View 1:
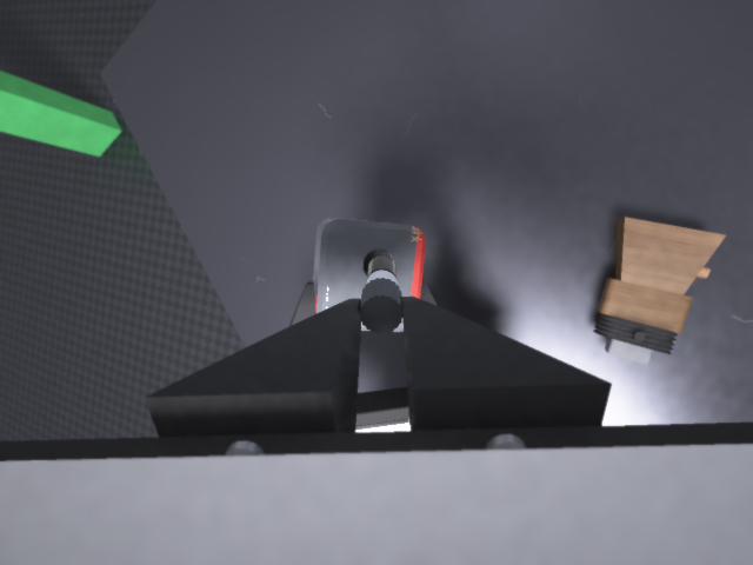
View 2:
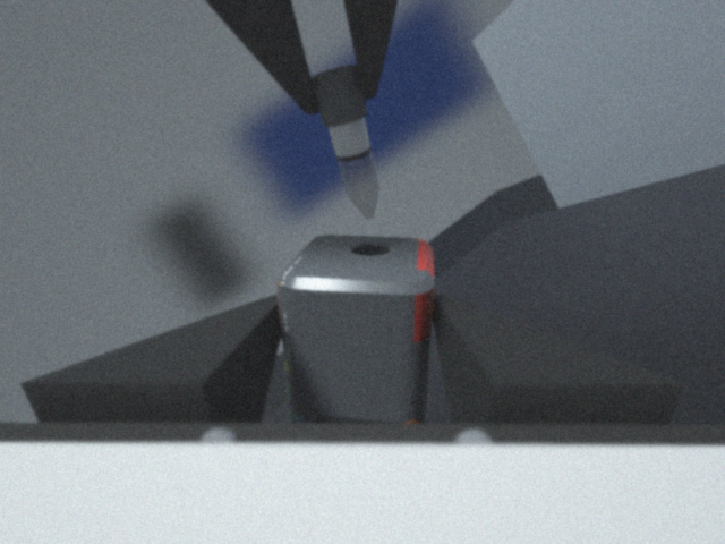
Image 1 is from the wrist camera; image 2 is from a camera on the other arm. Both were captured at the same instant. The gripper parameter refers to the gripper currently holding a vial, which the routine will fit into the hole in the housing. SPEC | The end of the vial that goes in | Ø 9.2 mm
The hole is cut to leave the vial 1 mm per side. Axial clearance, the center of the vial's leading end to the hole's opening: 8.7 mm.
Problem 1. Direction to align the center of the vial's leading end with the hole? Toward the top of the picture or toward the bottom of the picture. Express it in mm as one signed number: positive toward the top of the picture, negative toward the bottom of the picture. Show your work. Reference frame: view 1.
Tip at (382, 259), hole at (378, 265)
Gap along the axis ≈ 8.7 mm
Pushed straight in, it lands at (377, 256)
Its miss has a component of 8.5 px toward the top of the picture
Scale that way ≈ 2.68 px/mm
Offset = 8.5 / 2.68 = 3.2 mm
Final answer: -3.2

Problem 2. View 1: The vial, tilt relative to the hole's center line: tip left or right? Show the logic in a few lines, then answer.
Tip at (382, 259)
30 mm back along its center line: (381, 299)
If it were straight, that would be at (404, 271)
The difference has a component of 21.7 px left
At about 3.51 px/mm, that's 21.7 / 3.51 = 6.2 mm
Its rear end leans asin(6.2 / 30) = 12° that way, so its tip points right
Final answer: Right

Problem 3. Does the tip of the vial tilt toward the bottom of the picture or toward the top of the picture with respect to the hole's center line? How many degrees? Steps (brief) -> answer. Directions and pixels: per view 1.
Tip at (382, 259)
30 mm back along its center line: (381, 299)
If it were straight, that would be at (404, 271)
The difference has a component of 27.4 px toward the bottom of the picture
At about 3.54 px/mm, that's 27.4 / 3.54 = 7.7 mm
Its rear end leans asin(7.7 / 30) = 15° that way, so its tip points toward the top of the picture
Final answer: Up, 15°
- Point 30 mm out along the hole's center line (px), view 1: (398, 278)
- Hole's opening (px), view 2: (370, 249)
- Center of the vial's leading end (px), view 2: (369, 217)
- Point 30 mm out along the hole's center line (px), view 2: (370, 140)
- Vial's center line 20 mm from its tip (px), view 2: (353, 150)
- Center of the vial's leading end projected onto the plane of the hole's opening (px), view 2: (369, 245)

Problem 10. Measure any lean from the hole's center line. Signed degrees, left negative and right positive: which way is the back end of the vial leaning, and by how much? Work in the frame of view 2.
-13°

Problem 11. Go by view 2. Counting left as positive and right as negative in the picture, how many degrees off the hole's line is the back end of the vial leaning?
13°
